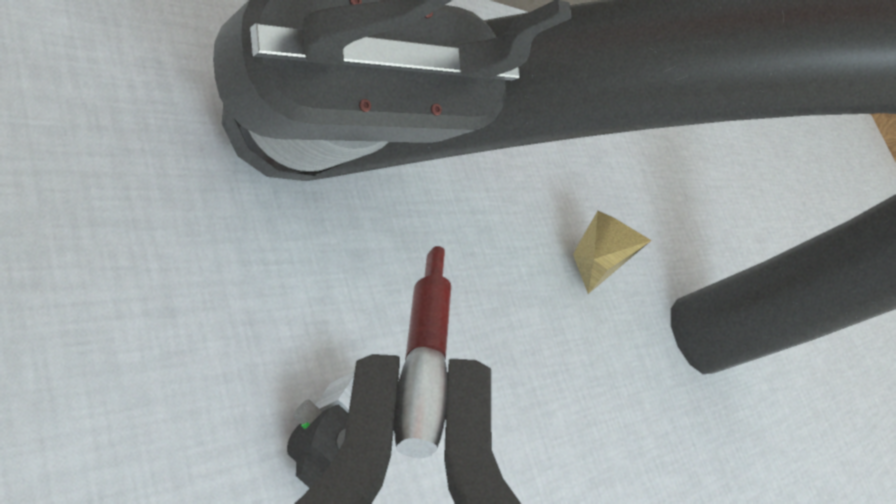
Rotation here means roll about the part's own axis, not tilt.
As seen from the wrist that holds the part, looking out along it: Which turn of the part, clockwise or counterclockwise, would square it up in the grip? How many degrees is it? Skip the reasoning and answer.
counterclockwise, 26°
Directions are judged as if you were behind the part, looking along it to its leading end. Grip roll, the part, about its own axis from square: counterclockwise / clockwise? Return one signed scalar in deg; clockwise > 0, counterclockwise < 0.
26
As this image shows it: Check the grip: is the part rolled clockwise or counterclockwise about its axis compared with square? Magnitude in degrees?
clockwise, 26°
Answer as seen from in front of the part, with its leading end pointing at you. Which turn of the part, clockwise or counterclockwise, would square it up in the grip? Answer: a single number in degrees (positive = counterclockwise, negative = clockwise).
-26
